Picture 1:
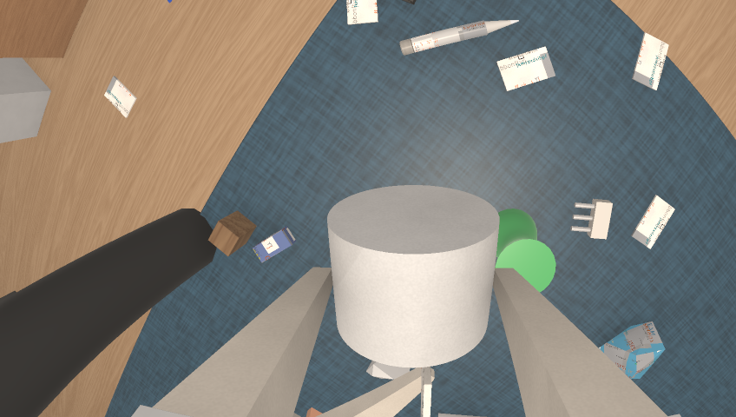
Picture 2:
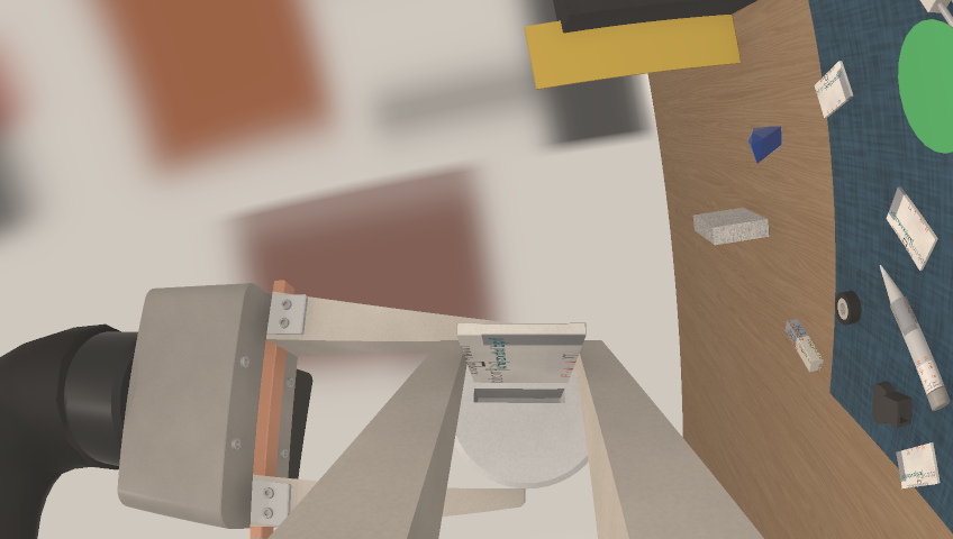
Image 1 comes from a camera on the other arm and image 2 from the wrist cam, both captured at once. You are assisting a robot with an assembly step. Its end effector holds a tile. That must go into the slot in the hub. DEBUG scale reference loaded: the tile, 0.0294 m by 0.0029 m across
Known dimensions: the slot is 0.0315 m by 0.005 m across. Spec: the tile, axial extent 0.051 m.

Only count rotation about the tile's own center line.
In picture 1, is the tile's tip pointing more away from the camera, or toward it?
Toward

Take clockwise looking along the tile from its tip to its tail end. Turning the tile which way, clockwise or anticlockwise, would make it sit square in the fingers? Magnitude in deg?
0°
